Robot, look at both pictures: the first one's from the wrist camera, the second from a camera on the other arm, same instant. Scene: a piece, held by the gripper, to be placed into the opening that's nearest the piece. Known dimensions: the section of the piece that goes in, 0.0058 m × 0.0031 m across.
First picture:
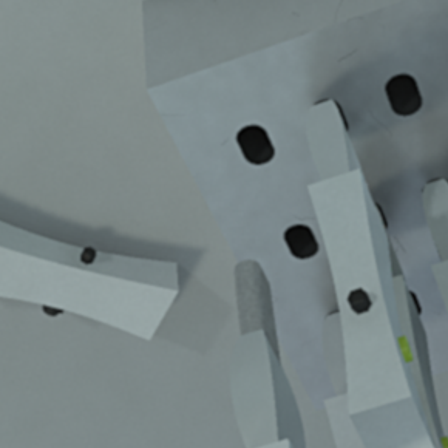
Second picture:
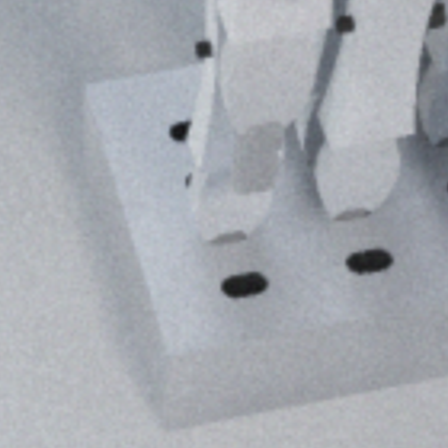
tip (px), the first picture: (251, 277)
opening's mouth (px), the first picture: (255, 145)
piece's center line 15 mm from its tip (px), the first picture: (264, 380)
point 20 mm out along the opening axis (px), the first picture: (271, 257)
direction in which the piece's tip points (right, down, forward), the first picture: [-0.11, -0.69, 0.72]
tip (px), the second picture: (253, 184)
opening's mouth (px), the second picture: (244, 285)
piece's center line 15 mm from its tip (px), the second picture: (263, 97)
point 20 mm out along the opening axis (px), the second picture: (256, 187)
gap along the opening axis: 23.4 mm
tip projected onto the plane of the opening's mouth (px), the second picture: (239, 299)
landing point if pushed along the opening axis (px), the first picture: (234, 142)

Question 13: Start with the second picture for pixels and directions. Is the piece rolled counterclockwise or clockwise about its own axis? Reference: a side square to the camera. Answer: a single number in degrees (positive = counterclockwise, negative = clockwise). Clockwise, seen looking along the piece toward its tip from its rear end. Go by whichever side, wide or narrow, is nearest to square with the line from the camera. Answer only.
21

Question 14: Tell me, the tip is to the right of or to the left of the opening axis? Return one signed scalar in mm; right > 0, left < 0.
-0.5

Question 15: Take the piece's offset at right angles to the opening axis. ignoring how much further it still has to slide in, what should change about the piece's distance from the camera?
make it farther

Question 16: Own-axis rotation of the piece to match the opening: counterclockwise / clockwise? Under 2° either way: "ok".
ok
